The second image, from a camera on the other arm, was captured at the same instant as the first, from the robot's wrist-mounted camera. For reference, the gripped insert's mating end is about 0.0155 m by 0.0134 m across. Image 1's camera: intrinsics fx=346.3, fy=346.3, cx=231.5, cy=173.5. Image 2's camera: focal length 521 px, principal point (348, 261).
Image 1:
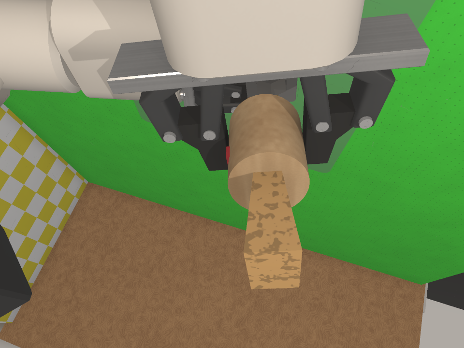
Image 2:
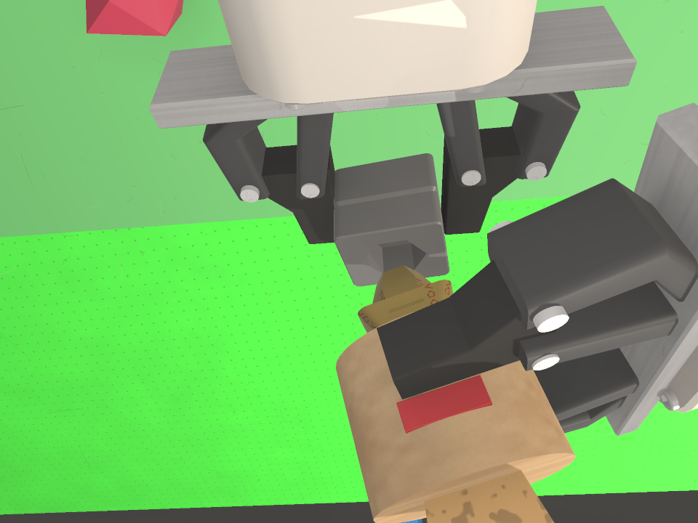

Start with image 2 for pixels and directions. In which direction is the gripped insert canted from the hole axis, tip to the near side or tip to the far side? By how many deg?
Far side, 2°
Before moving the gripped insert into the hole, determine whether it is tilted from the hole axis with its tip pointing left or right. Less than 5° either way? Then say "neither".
Left
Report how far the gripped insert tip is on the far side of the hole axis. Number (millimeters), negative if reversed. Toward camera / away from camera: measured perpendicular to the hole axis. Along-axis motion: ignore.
-4.5
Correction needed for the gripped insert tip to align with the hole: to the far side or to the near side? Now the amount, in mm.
Far side, 4.5 mm
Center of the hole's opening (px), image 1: (271, 87)
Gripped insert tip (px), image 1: (263, 102)
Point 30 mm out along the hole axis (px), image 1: (275, 141)
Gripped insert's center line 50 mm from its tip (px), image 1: (268, 188)
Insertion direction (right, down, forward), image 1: [-0.01, -0.90, 0.43]
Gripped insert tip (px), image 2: (396, 278)
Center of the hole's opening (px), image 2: (394, 258)
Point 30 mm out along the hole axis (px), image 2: (403, 369)
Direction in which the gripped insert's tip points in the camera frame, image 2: [-0.24, -0.78, 0.58]
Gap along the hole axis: 8.9 mm
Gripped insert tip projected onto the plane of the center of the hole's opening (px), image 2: (394, 247)
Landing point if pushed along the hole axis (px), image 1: (262, 86)
